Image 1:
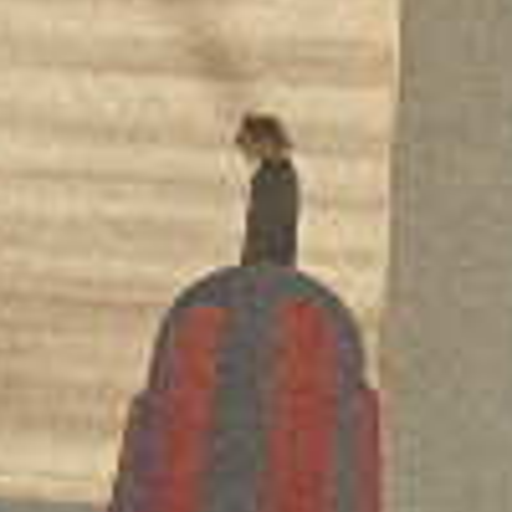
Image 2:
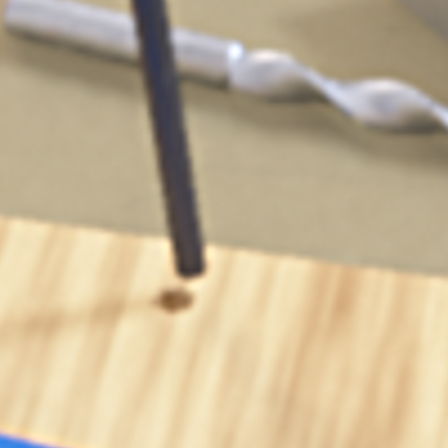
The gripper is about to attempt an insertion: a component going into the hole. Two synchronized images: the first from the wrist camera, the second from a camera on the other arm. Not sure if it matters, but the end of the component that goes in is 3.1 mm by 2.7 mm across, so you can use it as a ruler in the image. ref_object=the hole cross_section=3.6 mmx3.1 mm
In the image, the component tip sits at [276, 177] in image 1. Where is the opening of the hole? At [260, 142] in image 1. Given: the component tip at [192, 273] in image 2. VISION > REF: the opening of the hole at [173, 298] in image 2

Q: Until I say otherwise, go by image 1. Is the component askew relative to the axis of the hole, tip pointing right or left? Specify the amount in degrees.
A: Left, 1°
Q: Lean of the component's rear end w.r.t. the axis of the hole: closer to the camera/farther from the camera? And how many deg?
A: Closer, 11°
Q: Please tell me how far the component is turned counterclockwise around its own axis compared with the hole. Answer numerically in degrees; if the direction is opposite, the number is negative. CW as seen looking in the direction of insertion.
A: -3
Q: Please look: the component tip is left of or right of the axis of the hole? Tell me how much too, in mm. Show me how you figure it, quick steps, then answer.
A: Tip at [276, 177], hole at [260, 142]
Gap along the axis ≈ 2.2 mm
Pushed straight in, it lands at [278, 163]
Its miss has a component of 22.1 px right
Scale that way ≈ 15.62 px/mm
Offset = 22.1 / 15.62 = 1.4 mm
So: Right, 1.4 mm
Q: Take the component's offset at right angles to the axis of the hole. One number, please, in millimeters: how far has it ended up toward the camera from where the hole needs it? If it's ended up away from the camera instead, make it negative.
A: -1.2 mm
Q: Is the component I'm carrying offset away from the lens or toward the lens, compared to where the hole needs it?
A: It's offset away from the lens.
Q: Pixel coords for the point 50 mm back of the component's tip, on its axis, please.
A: [252, 440]
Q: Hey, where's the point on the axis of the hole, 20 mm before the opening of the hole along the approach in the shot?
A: [230, 282]
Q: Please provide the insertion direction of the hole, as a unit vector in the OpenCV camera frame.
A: [0.09, -0.40, 0.91]
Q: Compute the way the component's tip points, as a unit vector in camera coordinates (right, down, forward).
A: [0.03, -0.23, 0.97]
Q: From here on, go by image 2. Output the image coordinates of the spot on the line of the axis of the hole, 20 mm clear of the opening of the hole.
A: [180, 117]
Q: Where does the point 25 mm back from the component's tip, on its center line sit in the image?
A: [153, 31]
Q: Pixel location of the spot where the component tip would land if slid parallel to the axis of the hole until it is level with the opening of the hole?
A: [191, 292]
